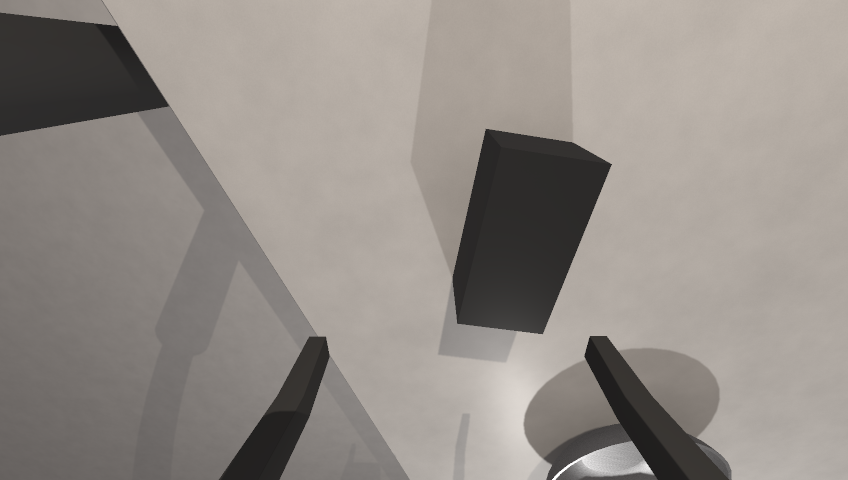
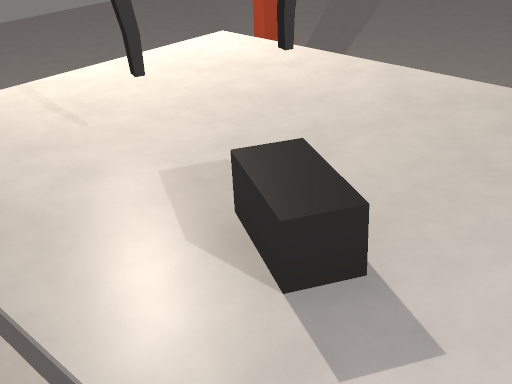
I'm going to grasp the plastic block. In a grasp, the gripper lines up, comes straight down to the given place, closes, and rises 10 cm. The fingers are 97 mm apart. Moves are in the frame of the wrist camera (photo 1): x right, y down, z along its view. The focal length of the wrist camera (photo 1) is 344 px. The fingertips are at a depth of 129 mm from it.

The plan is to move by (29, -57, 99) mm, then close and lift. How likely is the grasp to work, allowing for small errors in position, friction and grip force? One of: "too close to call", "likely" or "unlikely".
unlikely

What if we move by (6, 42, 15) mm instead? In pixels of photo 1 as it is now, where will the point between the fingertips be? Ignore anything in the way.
(468, 437)

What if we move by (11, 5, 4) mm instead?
(482, 356)

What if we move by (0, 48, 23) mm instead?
(451, 440)

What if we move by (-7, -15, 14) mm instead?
(437, 299)
